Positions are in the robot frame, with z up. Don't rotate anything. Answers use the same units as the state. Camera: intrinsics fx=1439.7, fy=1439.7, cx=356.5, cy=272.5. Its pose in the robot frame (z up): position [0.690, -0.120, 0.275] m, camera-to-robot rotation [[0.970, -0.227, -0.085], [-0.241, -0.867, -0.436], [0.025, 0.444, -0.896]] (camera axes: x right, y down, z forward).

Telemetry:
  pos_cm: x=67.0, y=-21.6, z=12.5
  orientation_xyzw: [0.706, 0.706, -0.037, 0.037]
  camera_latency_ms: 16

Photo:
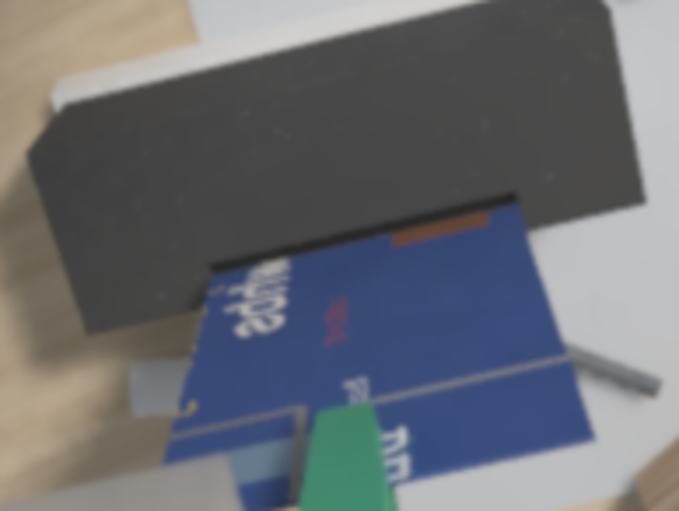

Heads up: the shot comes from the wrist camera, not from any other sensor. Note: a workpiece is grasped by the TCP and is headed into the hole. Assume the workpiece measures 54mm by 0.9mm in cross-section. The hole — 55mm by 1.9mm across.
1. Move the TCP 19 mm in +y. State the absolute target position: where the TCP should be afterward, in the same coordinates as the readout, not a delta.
x=67.0, y=-19.7, z=12.5
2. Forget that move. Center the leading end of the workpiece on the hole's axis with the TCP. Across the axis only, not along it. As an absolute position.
x=67.0, y=-21.6, z=12.5
